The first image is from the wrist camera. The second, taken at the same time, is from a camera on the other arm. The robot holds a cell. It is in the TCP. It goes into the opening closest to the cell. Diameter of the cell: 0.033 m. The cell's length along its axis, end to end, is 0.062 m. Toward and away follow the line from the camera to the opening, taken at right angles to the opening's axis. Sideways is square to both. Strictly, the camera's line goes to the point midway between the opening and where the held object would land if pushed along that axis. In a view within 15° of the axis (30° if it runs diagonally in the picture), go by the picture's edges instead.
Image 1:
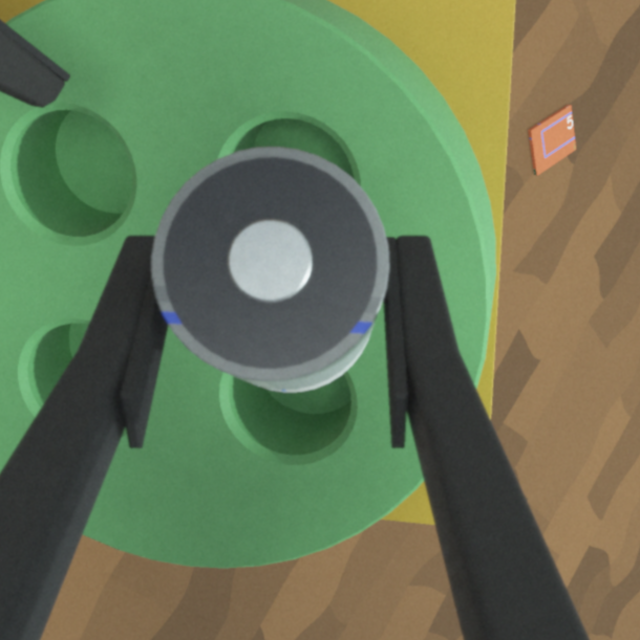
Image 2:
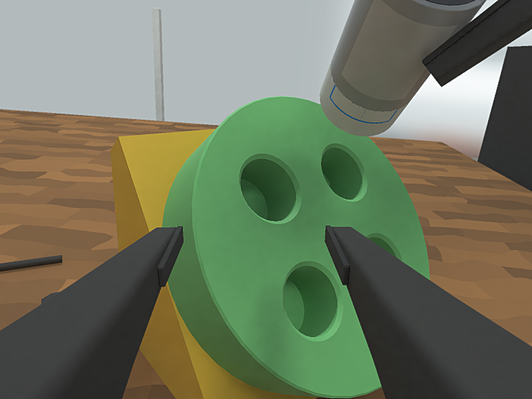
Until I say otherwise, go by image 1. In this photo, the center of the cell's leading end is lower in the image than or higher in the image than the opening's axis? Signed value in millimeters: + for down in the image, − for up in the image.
+11.7
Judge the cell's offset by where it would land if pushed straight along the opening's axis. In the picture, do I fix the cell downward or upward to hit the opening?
Fix it upward in the picture.
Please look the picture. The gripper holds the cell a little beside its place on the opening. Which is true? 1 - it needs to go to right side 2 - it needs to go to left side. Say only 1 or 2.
2
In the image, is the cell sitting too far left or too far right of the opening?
Right
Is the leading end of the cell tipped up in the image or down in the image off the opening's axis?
Down
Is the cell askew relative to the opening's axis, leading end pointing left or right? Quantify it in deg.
9° left
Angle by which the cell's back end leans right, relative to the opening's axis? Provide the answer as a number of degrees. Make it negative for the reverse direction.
+9
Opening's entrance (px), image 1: [286, 186]
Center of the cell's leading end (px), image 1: [290, 308]
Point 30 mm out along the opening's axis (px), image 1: [255, 215]
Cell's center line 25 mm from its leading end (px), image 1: [283, 292]
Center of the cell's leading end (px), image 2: [358, 101]
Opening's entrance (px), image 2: [271, 187]
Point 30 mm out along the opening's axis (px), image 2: [310, 163]
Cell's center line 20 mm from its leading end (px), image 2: [377, 68]
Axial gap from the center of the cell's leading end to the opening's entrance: 57.0 mm
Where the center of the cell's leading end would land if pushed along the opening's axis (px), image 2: [278, 159]
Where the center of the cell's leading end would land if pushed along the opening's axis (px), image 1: [342, 235]
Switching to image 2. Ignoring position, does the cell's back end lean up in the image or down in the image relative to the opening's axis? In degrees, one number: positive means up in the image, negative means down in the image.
+16
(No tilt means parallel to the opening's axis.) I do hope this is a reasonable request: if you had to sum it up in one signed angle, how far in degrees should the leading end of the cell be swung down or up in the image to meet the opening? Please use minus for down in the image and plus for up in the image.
+16°
